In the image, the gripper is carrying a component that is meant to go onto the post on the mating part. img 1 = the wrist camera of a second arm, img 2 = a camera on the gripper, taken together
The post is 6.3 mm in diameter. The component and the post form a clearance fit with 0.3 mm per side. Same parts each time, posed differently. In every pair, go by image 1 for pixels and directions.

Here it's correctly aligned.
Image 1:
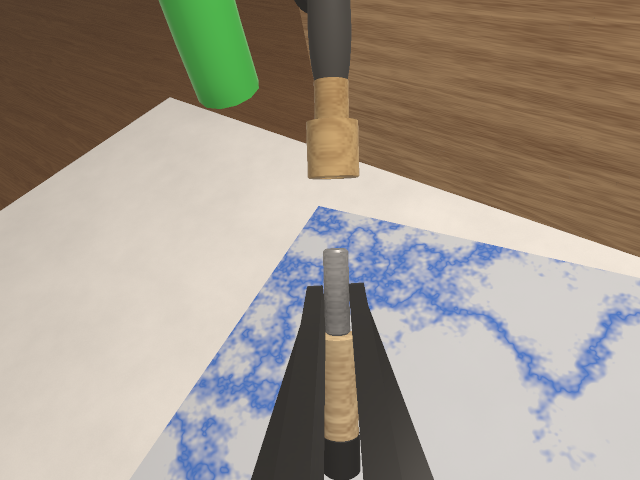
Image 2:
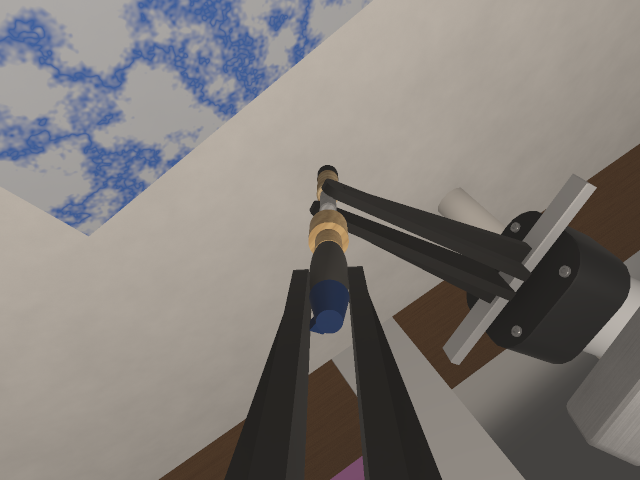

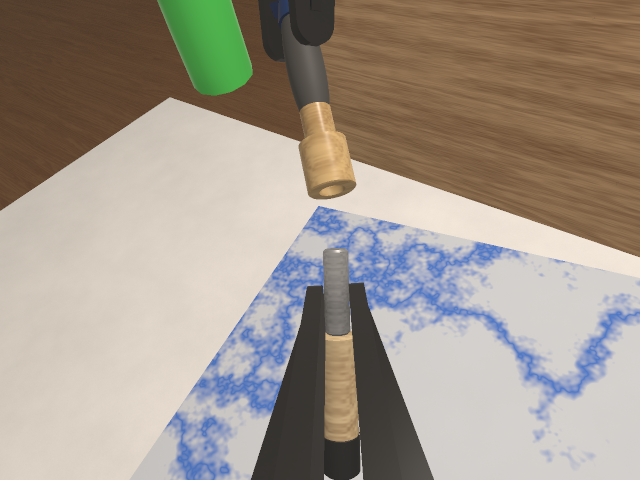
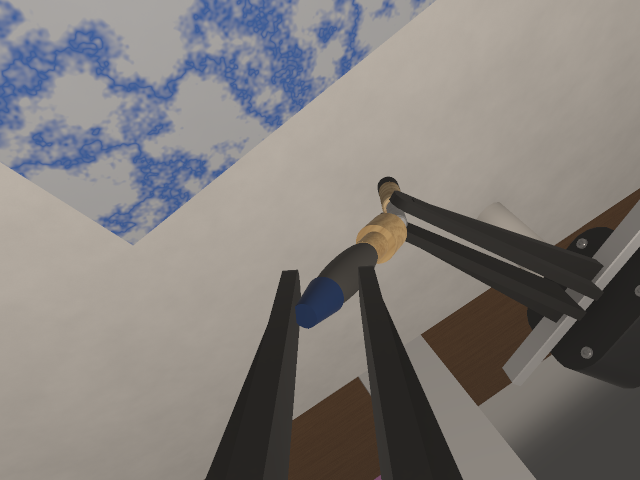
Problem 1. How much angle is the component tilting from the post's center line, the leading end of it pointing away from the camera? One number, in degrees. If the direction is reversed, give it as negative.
-19
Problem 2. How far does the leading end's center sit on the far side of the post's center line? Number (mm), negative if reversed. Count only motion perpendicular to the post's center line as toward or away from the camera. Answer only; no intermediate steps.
+5.1
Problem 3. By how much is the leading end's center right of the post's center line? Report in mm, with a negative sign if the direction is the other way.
-0.4
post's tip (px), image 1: (335,248)
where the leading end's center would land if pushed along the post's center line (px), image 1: (334,247)
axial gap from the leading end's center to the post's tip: 14.4 mm

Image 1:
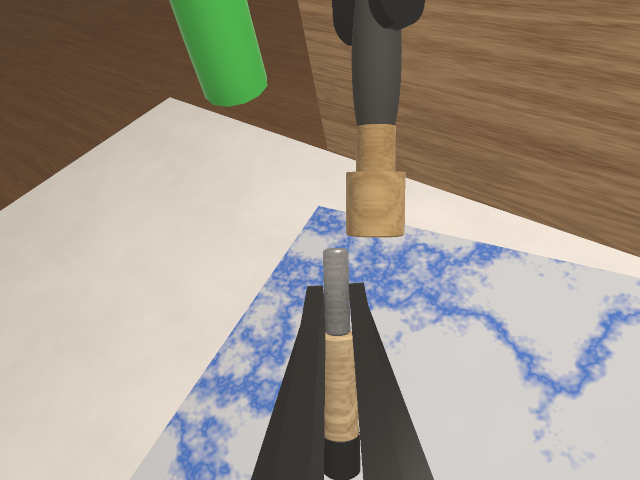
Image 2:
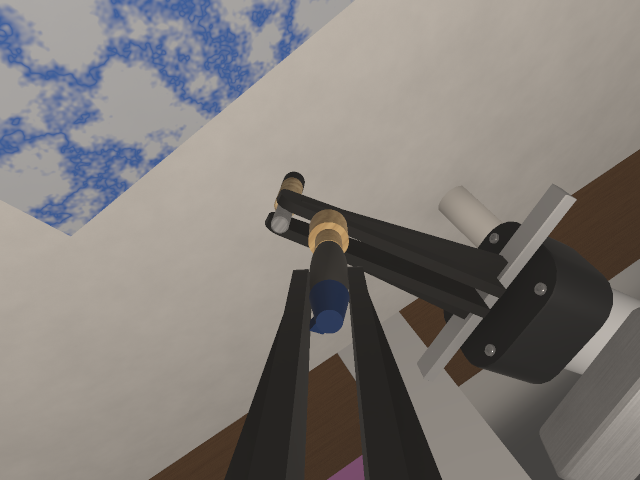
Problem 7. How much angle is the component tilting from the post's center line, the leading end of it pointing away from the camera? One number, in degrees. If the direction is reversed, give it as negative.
+1
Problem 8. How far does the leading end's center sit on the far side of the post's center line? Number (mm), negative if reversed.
-14.1
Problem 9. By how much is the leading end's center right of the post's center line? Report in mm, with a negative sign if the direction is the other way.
+9.1
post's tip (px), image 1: (335,248)
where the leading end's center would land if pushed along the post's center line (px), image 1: (375,253)
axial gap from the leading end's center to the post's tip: 4.1 mm

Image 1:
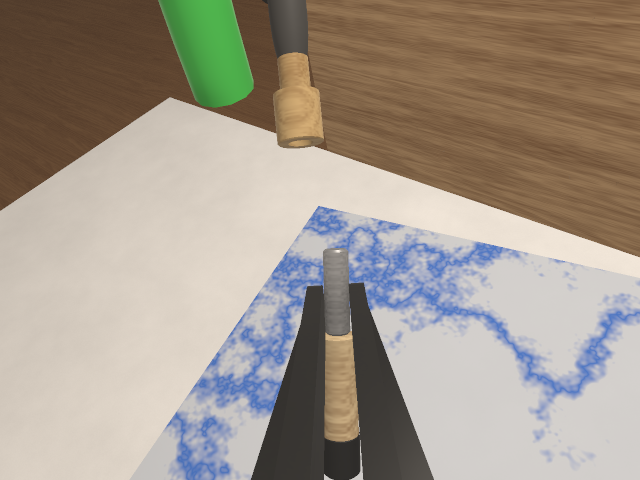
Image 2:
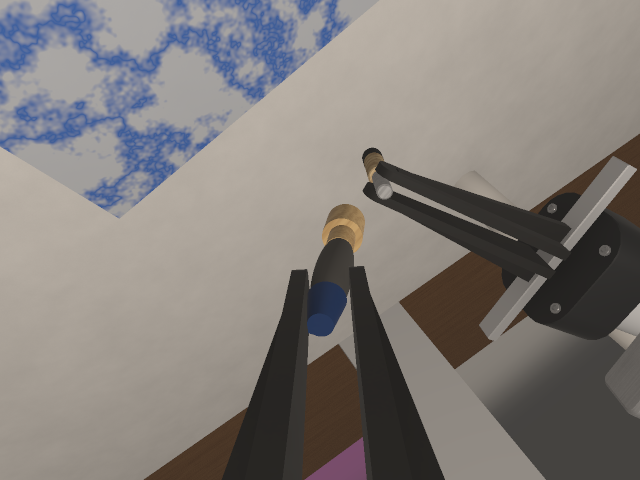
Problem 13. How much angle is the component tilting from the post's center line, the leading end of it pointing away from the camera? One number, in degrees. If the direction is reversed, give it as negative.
-6
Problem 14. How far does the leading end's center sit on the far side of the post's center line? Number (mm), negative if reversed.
+13.6
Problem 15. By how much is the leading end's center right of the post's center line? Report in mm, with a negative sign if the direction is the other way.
-8.1
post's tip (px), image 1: (335,248)
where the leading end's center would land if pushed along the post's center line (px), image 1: (304,245)
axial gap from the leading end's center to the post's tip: 27.5 mm

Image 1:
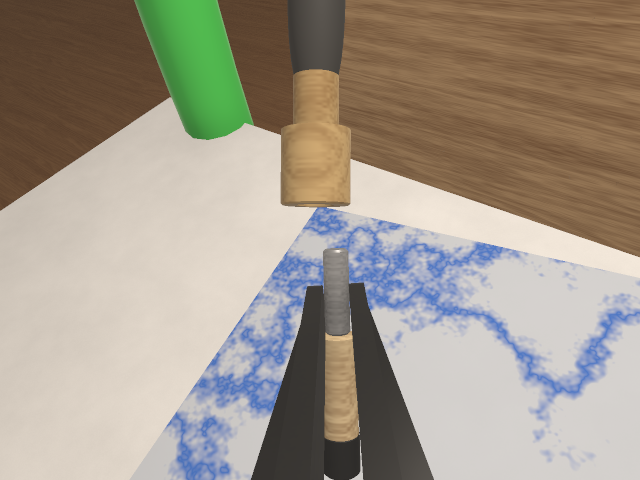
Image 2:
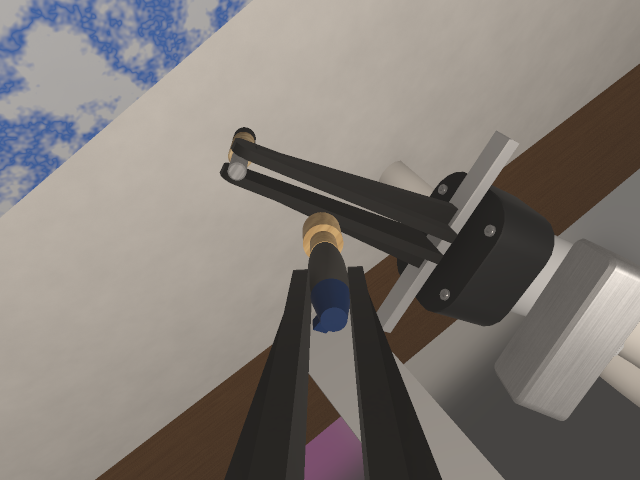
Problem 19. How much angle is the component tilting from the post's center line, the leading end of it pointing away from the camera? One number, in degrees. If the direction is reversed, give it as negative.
-4
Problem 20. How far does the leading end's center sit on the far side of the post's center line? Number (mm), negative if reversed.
-32.4
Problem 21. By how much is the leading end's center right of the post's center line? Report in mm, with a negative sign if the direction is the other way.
-3.9
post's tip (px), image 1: (335,248)
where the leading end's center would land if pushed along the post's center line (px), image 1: (317,265)
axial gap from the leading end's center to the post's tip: 10.9 mm
